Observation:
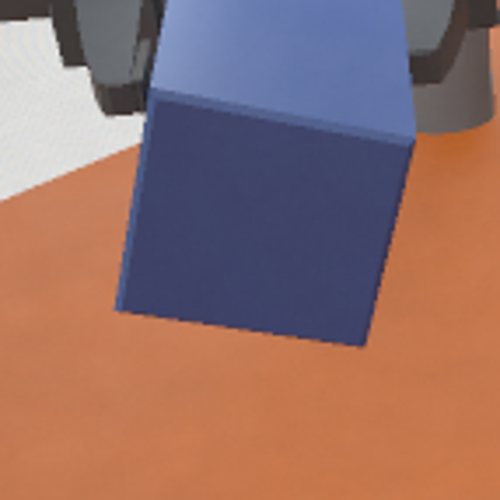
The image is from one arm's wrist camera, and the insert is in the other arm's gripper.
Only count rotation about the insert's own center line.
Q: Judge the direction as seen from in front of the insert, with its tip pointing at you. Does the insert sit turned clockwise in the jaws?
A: yes

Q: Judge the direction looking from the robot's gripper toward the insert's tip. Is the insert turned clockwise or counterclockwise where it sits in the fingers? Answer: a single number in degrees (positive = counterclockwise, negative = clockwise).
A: 19
